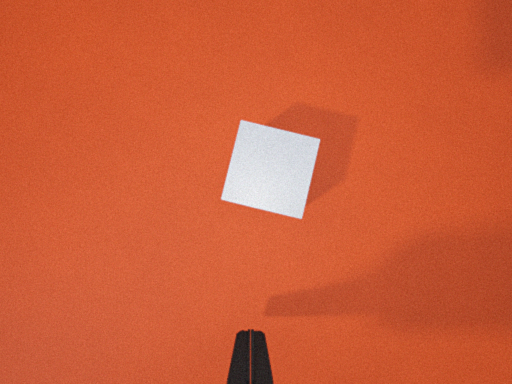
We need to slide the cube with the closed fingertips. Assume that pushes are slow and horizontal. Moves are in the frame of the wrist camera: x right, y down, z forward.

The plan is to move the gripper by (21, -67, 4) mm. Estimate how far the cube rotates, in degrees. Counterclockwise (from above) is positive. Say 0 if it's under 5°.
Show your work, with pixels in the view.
The push goes from (250, 336) to (300, 172).
In the view, it goes mostly up.
The center of mass is at (268, 173).
The push's line passes right of the center of mass.
Pushing up, right of the center of mass, turns it counterclockwise.
Answer: 47
